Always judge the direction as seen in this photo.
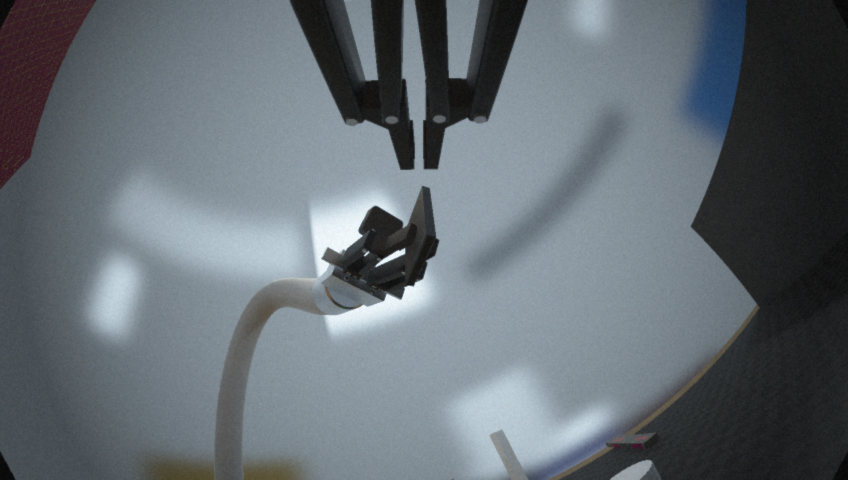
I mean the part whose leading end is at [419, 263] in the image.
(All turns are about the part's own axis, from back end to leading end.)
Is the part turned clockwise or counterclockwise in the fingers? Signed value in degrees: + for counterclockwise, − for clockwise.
19
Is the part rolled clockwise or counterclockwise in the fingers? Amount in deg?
counterclockwise, 19 degrees
